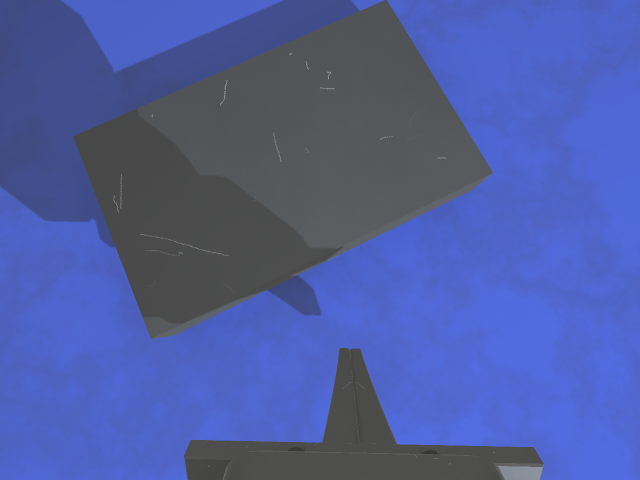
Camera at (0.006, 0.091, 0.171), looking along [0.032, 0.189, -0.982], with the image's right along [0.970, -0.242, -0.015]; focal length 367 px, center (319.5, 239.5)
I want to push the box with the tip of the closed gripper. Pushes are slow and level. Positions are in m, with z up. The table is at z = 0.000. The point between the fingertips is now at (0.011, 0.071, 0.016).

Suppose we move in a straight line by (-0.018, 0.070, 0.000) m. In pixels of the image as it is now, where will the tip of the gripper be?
(267, 204)

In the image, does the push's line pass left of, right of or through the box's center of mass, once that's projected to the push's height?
Left of it

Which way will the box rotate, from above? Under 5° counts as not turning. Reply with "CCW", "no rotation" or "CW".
CW

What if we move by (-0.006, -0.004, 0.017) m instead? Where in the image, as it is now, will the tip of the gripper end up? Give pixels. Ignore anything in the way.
(339, 376)

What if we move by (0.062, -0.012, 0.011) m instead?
(520, 349)

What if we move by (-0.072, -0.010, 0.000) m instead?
(179, 426)

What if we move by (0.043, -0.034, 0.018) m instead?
(498, 431)

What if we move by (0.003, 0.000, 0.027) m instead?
(362, 363)
